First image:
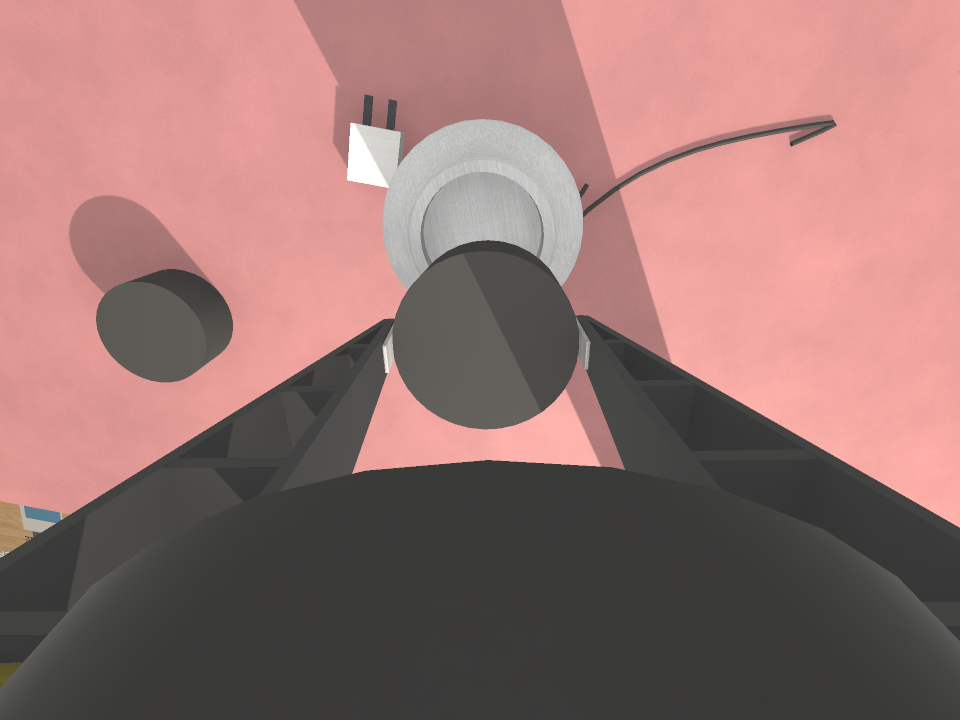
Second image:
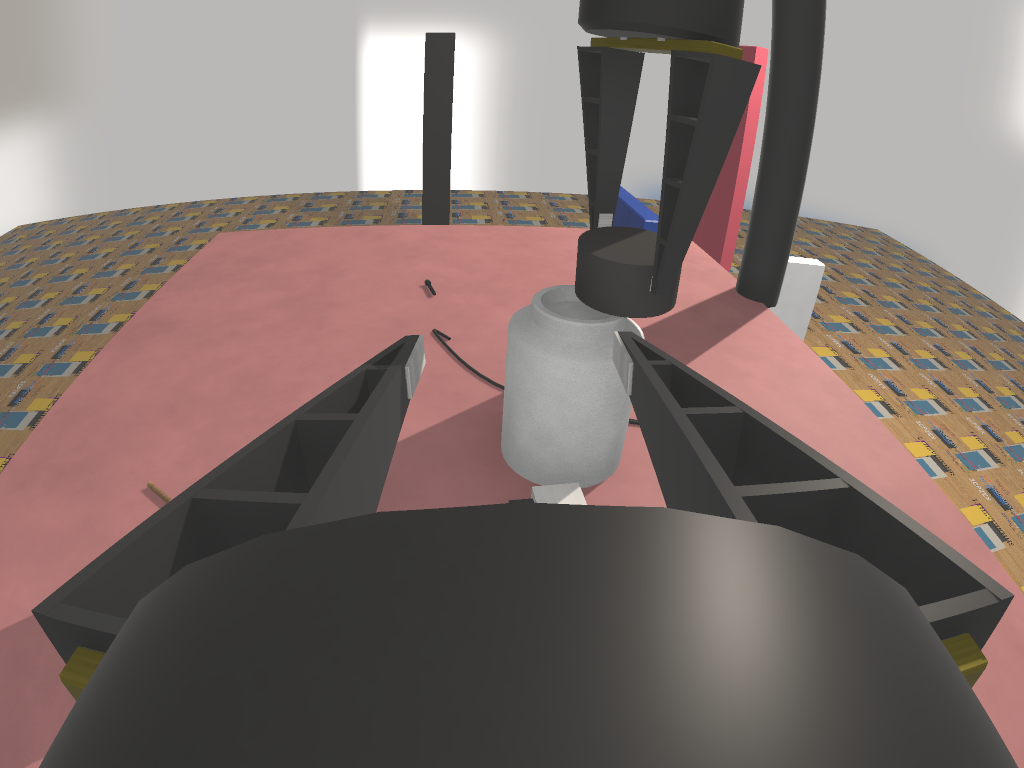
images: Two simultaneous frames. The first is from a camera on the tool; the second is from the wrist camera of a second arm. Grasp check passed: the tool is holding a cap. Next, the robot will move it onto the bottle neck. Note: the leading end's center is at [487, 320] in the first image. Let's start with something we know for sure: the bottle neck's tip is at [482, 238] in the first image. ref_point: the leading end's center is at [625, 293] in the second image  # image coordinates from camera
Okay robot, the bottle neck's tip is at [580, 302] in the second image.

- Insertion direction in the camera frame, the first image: [0.01, -0.39, 0.92]
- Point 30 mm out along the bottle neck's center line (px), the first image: [481, 254]
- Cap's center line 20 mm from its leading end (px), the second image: [629, 262]
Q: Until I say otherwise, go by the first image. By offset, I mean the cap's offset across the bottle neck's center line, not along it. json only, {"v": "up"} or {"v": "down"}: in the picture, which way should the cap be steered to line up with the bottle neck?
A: {"v": "up"}
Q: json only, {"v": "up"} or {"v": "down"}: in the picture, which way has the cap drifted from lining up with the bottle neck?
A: {"v": "down"}
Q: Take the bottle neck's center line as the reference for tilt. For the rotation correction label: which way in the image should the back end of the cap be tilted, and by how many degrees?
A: Right, 2°
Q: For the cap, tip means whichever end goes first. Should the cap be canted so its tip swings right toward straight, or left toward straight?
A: Left
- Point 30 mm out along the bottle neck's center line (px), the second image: [586, 251]
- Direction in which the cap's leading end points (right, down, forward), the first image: [0.05, -0.34, 0.94]
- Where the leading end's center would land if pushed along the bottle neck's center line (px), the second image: [625, 297]
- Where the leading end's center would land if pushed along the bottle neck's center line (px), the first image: [487, 318]
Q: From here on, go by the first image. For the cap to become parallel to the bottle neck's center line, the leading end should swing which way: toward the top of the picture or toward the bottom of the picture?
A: Up
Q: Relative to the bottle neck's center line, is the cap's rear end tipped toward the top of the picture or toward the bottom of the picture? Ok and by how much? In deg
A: 3° up
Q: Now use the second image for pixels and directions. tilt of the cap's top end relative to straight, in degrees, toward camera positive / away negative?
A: +3°
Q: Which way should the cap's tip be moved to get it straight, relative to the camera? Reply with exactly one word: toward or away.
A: toward
